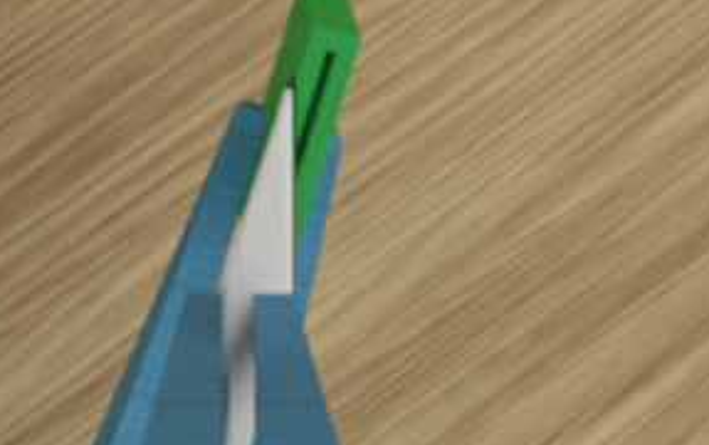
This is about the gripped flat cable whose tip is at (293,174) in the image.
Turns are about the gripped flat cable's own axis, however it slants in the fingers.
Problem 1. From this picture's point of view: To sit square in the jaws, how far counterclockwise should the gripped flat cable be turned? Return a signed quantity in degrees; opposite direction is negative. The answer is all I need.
0
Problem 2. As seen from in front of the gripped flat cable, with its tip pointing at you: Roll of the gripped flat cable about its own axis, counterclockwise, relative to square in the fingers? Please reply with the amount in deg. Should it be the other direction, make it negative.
0
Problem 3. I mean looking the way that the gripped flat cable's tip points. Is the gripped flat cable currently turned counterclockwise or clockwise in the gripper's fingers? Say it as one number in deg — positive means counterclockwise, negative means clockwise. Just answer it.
0
